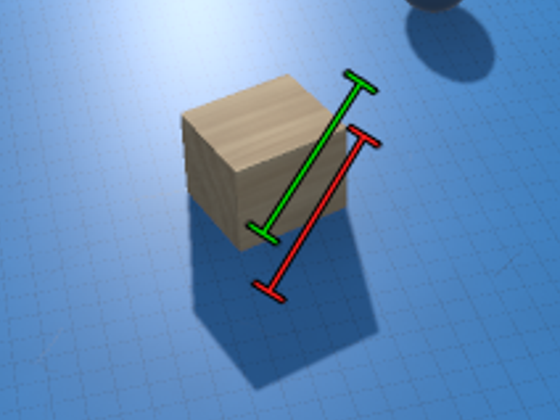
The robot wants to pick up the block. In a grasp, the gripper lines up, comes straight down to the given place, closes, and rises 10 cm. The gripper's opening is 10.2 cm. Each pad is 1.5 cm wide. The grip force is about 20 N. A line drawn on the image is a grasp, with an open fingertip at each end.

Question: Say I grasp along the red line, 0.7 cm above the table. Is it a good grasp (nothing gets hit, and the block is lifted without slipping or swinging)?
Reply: No.
